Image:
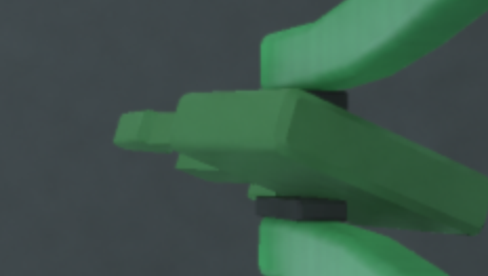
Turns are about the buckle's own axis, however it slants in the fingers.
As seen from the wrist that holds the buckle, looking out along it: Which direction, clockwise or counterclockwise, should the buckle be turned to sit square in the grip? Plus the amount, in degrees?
Counterclockwise, 18 degrees

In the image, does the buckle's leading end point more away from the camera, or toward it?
Away
